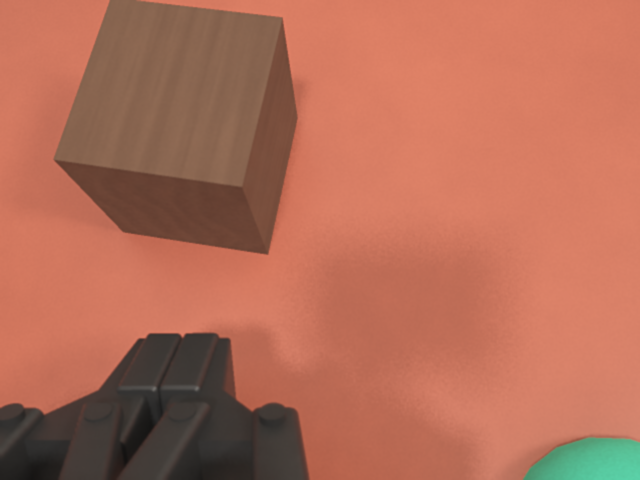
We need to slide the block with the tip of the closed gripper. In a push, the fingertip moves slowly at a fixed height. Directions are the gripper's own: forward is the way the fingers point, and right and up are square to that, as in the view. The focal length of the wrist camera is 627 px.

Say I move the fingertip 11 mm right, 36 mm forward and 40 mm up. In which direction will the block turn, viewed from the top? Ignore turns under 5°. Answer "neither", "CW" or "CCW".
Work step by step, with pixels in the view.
The push goes from [188, 373] to [249, 149].
In the view, it goes mostly up.
The center of mass is at [195, 135]. Projected to the push's height, it's at [179, 102].
The push's line passes right of the center of mass.
Pushing up, right of the center of mass, turns it counterclockwise.
Answer: CCW
